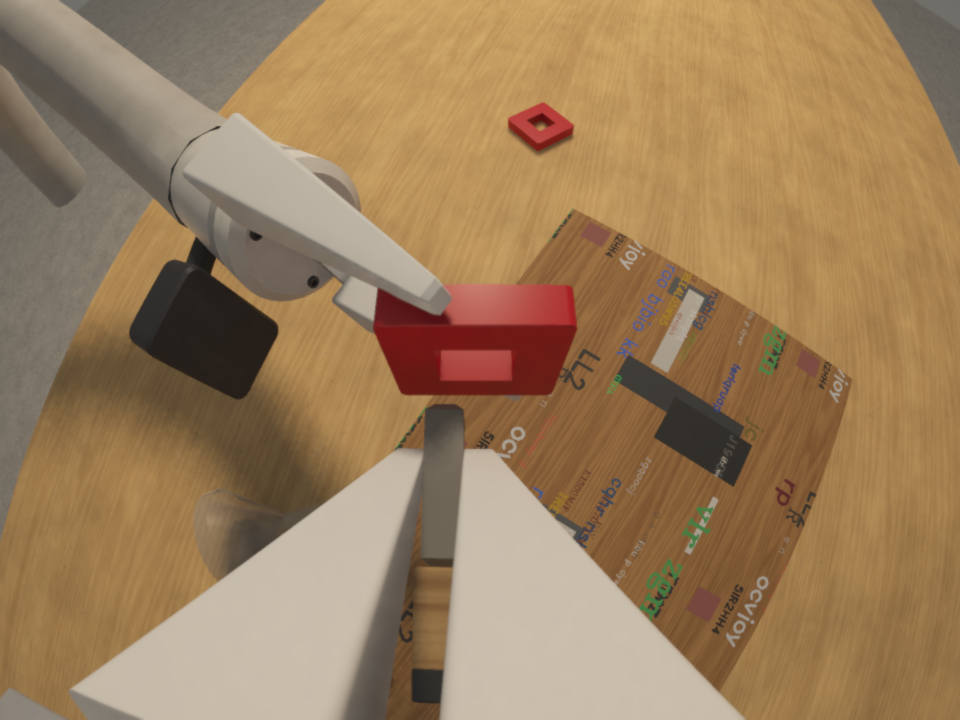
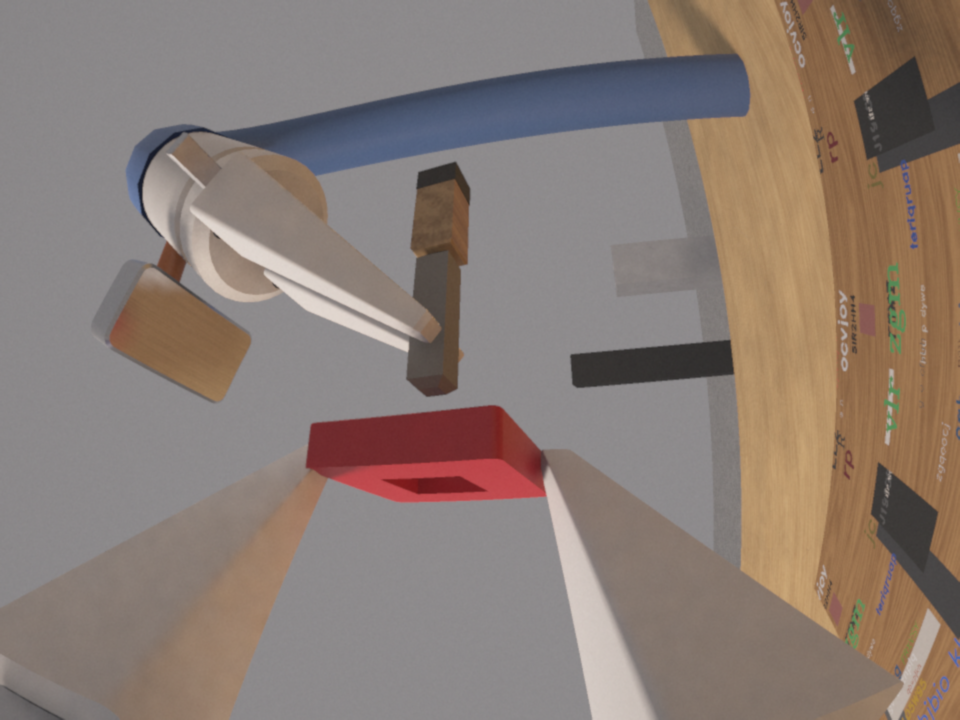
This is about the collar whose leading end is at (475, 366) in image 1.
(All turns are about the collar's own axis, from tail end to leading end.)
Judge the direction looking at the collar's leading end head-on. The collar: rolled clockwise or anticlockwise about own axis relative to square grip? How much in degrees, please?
20 degrees clockwise

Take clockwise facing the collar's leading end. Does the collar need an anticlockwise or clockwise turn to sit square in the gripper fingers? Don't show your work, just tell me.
Anticlockwise
